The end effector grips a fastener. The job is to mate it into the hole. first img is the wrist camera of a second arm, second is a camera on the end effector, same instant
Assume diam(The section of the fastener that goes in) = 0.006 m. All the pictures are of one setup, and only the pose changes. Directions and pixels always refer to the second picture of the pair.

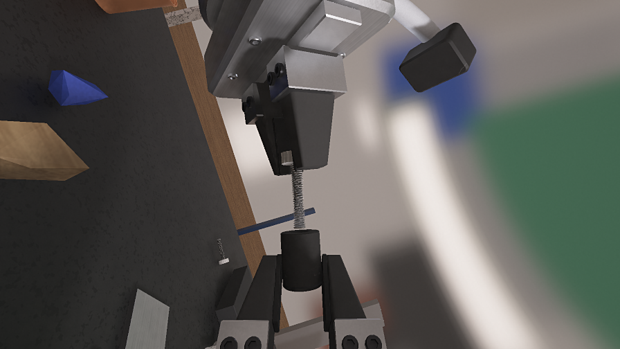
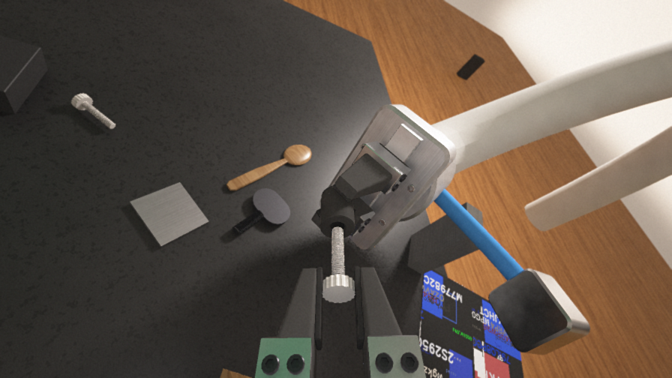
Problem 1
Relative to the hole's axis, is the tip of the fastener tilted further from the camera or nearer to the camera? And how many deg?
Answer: 0.0°
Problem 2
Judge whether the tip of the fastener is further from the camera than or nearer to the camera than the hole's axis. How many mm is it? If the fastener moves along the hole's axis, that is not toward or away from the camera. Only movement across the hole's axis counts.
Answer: 0.0 mm
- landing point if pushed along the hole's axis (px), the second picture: [337, 228]

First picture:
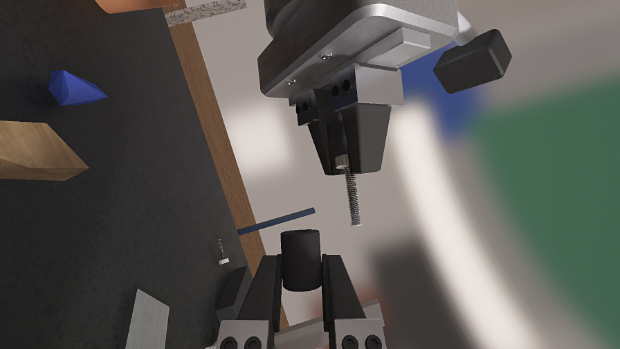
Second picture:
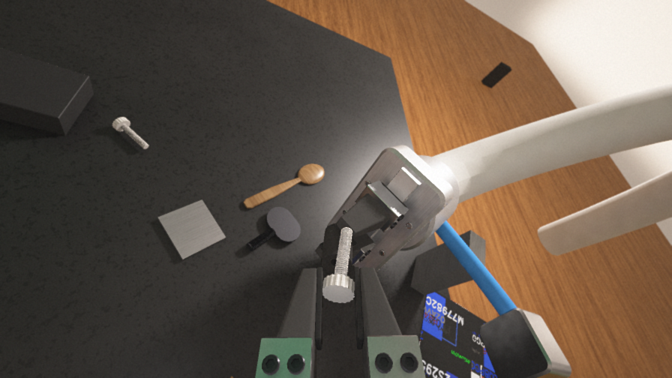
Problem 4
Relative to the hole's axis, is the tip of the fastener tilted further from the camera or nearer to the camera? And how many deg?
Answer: 0.1° nearer
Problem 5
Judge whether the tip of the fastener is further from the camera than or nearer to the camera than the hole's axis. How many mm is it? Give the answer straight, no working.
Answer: 30.0 mm nearer
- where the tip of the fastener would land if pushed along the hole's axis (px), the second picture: [346, 230]

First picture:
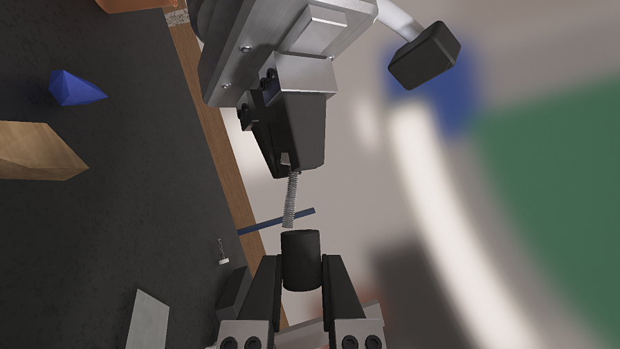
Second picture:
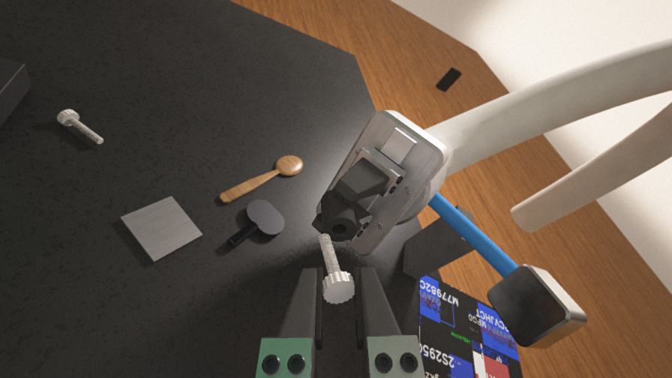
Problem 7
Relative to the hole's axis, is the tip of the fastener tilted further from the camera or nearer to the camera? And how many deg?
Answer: 6.2° further
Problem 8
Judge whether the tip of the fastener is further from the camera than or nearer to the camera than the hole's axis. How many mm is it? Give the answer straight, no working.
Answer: 2.3 mm further
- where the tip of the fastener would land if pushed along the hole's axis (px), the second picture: [324, 234]

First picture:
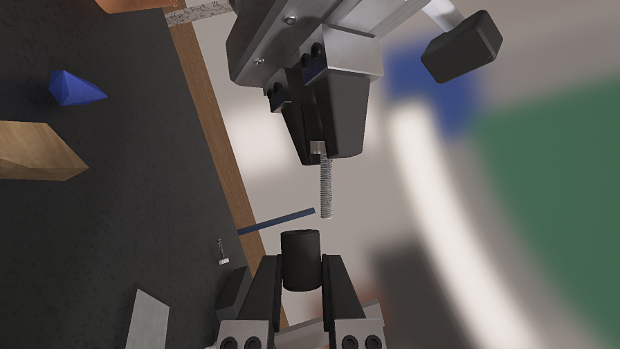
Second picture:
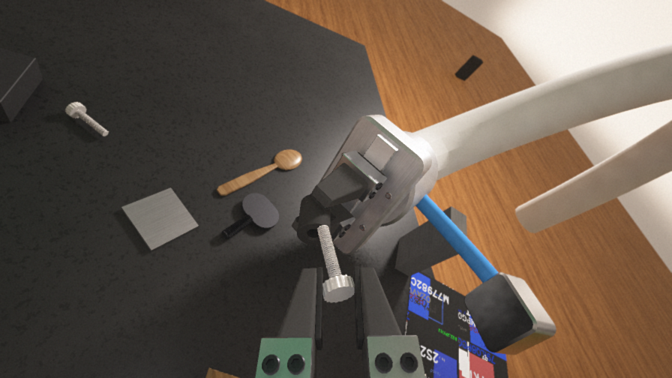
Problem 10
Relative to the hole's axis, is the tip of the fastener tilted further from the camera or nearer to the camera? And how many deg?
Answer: 4.3° nearer
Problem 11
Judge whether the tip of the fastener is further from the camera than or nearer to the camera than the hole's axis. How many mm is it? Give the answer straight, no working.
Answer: 12.2 mm nearer
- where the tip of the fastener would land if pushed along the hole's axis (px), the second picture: [323, 220]
